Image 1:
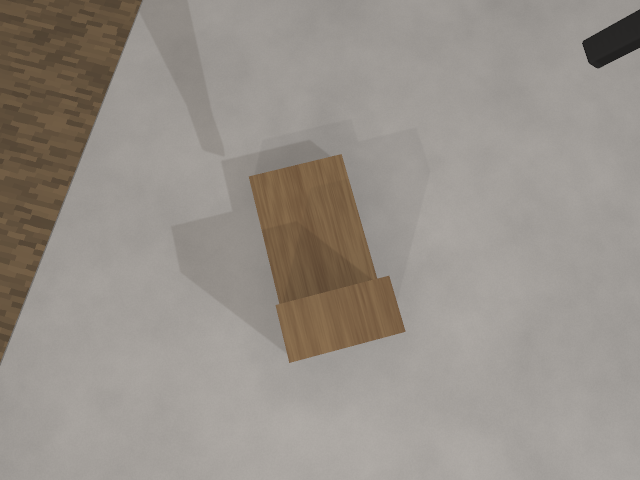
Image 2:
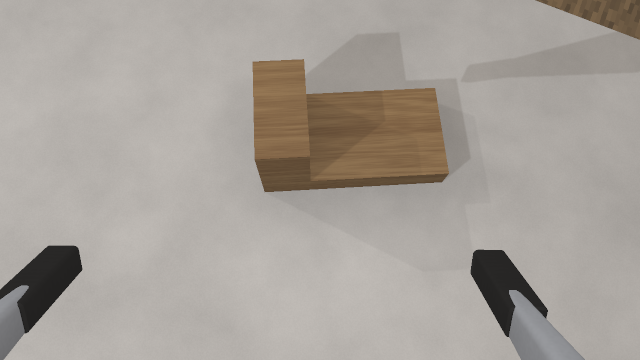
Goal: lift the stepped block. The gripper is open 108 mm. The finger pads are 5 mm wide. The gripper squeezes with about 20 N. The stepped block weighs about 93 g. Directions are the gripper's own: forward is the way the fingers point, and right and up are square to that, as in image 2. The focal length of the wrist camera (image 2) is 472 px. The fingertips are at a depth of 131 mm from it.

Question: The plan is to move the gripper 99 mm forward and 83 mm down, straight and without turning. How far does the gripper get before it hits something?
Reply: All the way

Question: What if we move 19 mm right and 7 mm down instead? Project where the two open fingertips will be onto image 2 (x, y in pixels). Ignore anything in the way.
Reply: (154, 281) and (535, 285)

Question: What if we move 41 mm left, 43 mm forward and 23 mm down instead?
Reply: (34, 252) and (320, 255)

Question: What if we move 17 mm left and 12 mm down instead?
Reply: (26, 295) and (405, 299)

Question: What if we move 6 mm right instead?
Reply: (104, 258) and (494, 262)

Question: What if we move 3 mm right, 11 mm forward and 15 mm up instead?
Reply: (100, 194) and (475, 199)
